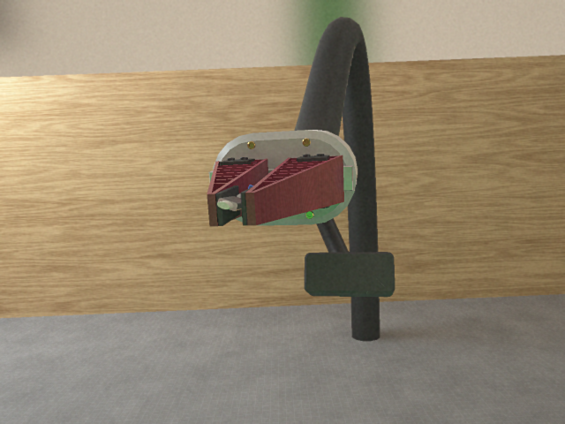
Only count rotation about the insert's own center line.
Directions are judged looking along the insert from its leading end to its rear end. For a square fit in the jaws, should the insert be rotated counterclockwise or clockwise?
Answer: Counterclockwise
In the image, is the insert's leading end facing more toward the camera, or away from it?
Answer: Toward
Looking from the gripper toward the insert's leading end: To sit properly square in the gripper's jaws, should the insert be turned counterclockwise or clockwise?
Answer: Clockwise
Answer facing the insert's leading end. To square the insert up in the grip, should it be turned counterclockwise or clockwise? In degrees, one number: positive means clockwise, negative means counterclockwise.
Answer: -19
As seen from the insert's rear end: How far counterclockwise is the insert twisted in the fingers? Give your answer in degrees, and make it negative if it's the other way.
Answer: 19
